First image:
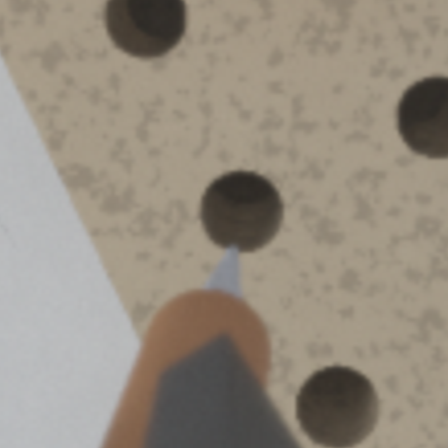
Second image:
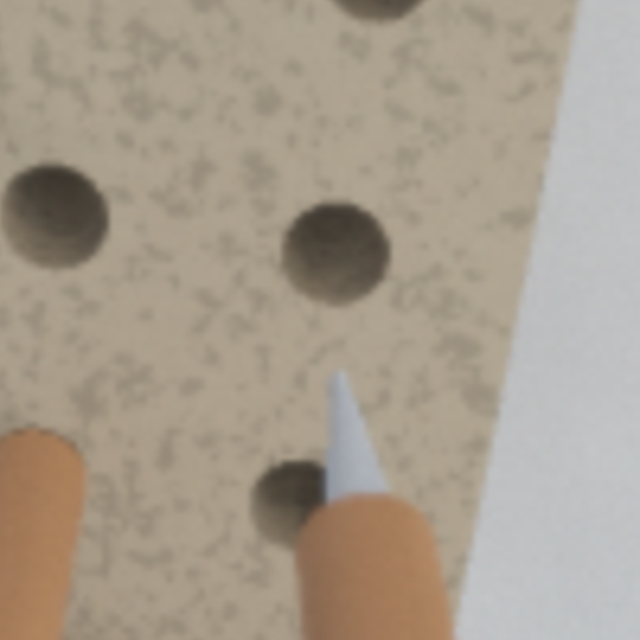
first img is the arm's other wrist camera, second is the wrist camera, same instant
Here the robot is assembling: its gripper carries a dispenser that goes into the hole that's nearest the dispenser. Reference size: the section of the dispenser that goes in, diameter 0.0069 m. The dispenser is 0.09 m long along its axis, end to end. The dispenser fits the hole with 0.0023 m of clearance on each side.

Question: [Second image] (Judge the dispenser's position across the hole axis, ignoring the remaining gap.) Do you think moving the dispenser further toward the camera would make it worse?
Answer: No
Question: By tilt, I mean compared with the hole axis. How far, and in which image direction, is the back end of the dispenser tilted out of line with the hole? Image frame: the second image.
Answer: 3° to the right
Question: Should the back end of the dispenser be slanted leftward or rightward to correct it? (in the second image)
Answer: It should be slanted leftward.
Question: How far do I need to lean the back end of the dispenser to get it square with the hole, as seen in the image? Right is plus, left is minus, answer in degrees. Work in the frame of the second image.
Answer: -3°
